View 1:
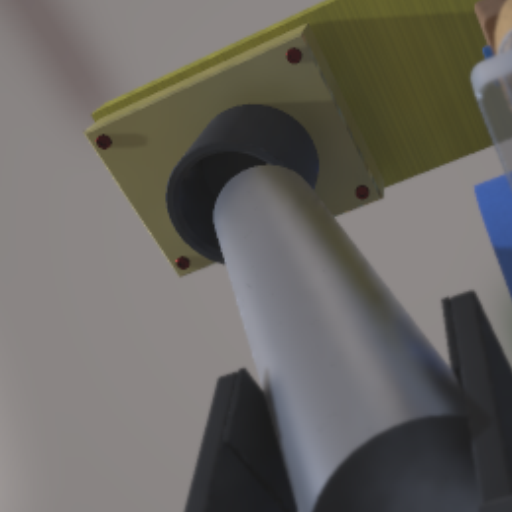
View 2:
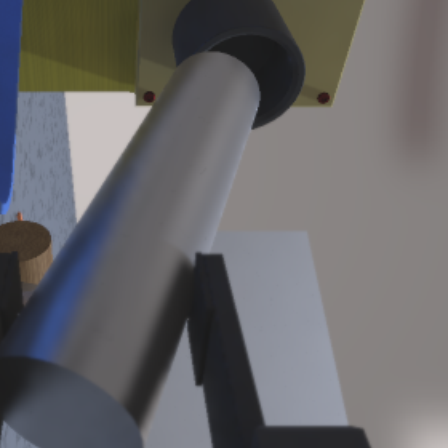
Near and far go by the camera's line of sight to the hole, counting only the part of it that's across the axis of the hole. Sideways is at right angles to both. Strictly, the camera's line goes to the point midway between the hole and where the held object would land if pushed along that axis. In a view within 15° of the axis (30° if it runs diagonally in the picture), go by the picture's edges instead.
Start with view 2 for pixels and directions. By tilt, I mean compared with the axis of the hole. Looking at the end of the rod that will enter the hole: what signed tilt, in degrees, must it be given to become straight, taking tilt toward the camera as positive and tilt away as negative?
11°

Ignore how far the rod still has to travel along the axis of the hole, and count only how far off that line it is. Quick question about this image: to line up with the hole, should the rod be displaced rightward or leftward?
It should be displaced rightward.

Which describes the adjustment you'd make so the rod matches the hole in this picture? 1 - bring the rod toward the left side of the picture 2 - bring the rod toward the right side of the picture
2

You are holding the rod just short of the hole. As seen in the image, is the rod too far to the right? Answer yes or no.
No

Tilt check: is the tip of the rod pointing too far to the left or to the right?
right

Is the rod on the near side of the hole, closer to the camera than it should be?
Yes

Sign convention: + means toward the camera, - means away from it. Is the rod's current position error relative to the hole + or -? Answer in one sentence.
The error is +.
